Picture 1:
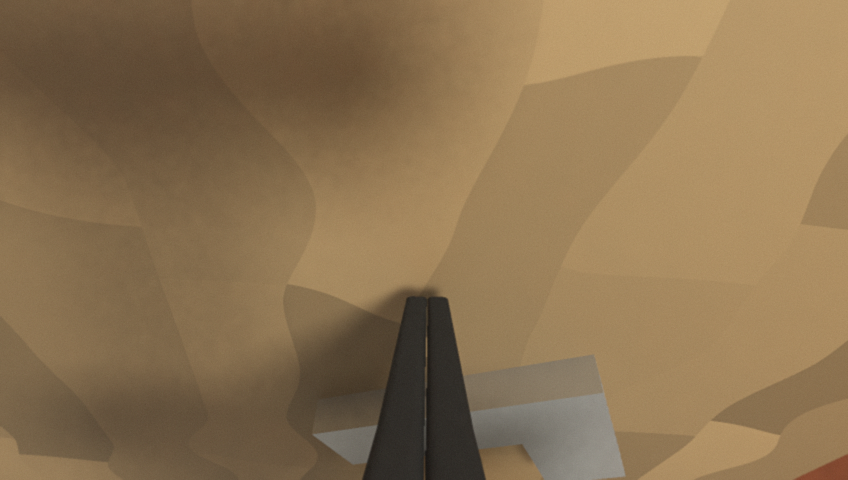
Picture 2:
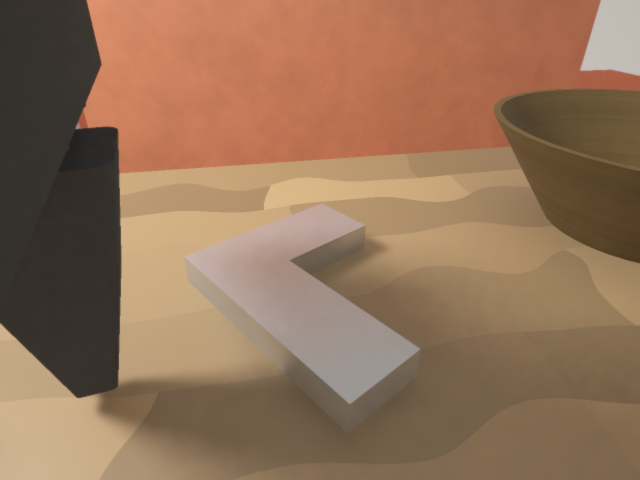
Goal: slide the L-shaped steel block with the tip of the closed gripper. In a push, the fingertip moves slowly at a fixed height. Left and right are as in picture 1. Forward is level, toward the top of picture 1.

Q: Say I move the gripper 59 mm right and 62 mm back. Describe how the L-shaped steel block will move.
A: It slides, and turns clockwise by about 35° (seen from above).
